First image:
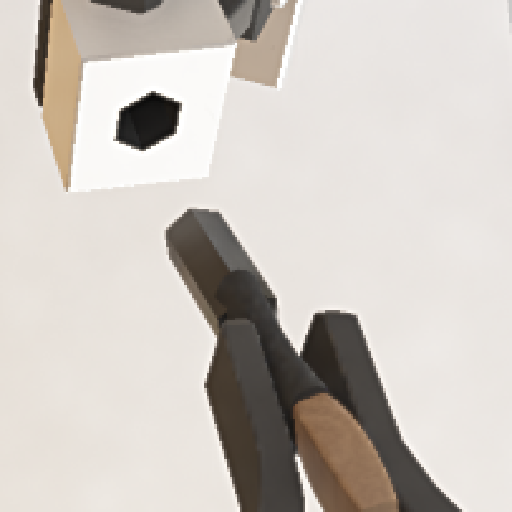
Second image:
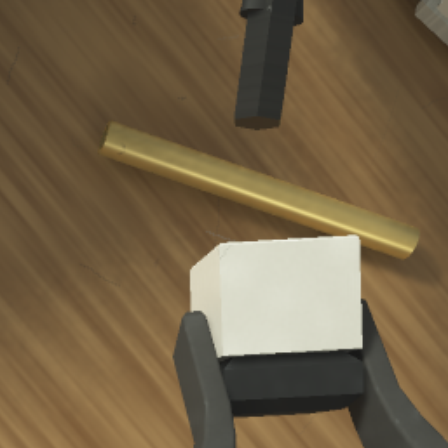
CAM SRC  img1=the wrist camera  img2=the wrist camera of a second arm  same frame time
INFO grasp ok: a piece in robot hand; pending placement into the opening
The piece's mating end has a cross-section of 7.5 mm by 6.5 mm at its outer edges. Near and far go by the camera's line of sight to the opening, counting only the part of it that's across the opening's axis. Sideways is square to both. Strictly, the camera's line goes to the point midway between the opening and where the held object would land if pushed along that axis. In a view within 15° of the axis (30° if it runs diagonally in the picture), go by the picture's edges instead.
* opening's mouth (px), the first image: [147, 122]
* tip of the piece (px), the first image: [192, 233]
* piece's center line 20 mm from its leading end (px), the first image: [256, 334]
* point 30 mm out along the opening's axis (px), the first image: [212, 294]
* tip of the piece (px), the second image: [257, 123]
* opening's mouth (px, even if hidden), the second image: [269, 252]
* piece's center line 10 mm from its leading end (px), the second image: [266, 51]
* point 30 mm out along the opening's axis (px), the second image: [262, 44]
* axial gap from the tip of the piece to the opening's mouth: 18.5 mm
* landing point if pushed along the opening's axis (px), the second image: [261, 251]
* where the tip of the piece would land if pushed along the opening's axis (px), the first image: [154, 131]
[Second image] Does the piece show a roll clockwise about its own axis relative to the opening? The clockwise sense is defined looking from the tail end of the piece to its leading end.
no
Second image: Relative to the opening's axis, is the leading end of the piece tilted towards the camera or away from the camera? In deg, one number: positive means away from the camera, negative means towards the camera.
1
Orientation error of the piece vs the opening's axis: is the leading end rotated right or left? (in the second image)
left
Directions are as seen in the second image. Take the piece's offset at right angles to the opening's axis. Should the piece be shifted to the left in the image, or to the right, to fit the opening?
It should be shifted to the right.
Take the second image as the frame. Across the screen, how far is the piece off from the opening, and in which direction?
1.1 mm to the left
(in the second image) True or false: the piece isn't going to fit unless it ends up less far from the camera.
False
